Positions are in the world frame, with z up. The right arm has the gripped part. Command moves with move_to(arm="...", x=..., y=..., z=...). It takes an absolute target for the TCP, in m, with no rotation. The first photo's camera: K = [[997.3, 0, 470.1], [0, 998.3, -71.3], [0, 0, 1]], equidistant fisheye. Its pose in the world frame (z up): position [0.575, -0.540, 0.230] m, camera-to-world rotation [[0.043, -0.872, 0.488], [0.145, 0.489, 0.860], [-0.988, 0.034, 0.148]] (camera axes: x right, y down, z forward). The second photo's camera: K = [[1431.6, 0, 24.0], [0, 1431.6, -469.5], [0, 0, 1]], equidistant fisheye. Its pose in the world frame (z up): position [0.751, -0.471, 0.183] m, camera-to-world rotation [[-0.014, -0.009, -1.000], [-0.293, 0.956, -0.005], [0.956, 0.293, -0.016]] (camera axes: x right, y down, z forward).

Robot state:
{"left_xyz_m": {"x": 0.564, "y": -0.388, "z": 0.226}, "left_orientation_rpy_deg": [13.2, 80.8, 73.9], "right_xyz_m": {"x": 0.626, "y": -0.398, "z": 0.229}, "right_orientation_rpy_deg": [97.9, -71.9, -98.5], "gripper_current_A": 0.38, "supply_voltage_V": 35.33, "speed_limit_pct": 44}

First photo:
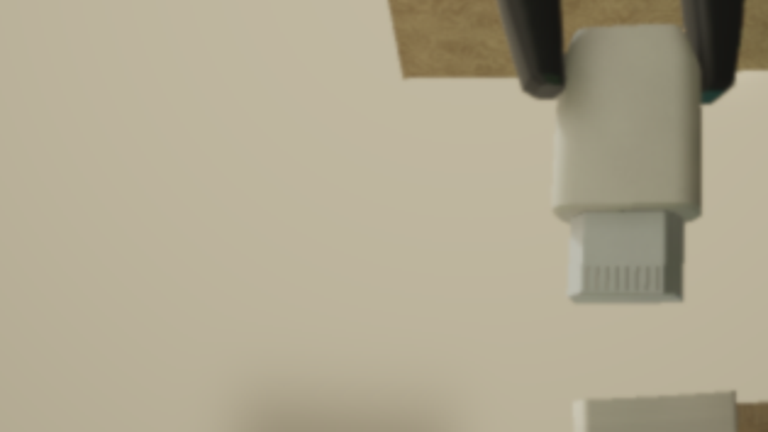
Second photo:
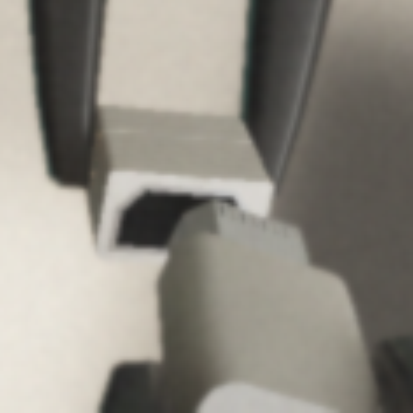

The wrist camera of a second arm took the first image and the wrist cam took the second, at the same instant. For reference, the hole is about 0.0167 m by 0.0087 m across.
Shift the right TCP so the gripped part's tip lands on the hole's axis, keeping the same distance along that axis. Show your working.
Now at {"x": 0.626, "y": -0.398, "z": 0.229}
Move by {"x": 0.000, "y": 0.005, "z": -0.003}
x: 0.626 + 0.000 = 0.626
y: -0.398 + 0.005 = -0.393
z: 0.229 - 0.003 = 0.226
Final answer: move_to(arm="right", x=0.626, y=-0.393, z=0.226)

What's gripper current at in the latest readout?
0.38 A

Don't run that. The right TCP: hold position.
move_to(arm="right", x=0.626, y=-0.398, z=0.229)
